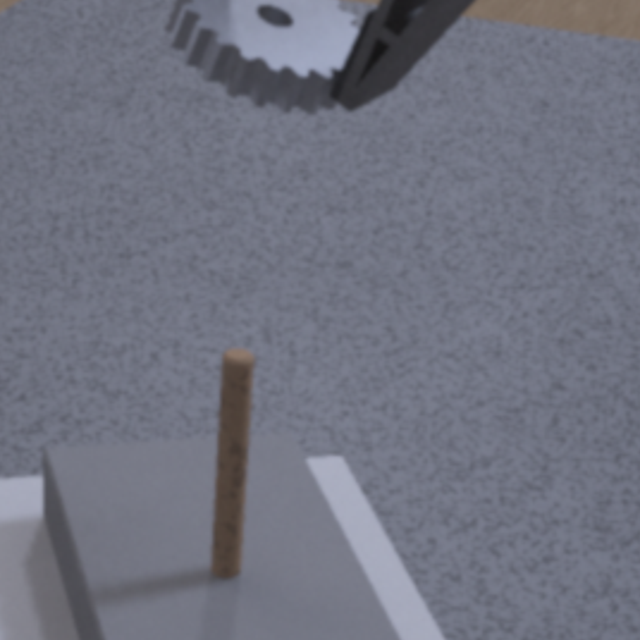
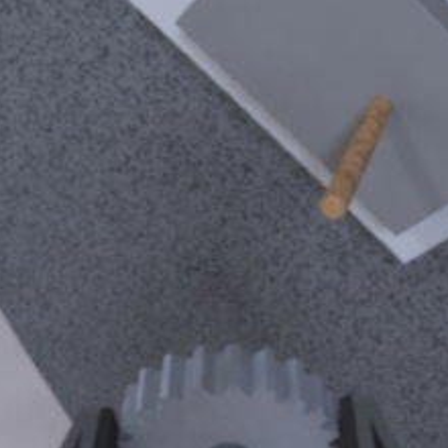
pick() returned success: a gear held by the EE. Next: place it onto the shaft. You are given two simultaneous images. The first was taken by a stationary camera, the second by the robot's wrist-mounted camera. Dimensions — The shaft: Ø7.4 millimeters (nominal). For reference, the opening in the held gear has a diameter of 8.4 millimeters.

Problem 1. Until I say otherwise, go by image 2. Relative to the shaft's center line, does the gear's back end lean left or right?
Right

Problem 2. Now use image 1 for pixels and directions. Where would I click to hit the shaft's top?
x=238, y=353

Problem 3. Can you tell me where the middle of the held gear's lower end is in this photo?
x=259, y=53

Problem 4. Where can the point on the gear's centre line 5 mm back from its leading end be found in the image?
x=267, y=33

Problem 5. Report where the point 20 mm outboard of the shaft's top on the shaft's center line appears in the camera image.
x=243, y=273

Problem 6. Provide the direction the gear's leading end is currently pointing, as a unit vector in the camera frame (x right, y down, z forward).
[-0.29, 0.70, 0.65]

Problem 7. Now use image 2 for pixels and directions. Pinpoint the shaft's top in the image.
x=331, y=210

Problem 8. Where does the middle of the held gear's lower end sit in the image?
x=230, y=415

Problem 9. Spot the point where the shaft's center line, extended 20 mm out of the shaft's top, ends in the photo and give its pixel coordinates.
x=308, y=257

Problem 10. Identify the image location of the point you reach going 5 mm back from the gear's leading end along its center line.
x=230, y=435

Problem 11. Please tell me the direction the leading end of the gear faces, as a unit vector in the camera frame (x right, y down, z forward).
[-0.05, -0.63, 0.78]

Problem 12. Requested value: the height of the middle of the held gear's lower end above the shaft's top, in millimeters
70.7 mm

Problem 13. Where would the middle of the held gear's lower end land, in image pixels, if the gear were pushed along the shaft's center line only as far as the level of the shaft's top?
x=332, y=206

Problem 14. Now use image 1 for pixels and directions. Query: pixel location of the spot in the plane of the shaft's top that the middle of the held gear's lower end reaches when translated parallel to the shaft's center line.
x=241, y=351

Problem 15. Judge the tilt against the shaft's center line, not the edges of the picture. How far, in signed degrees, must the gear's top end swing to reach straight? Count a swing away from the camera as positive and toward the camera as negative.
+12°

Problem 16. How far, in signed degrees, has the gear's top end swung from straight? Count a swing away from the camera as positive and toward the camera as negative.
-12°
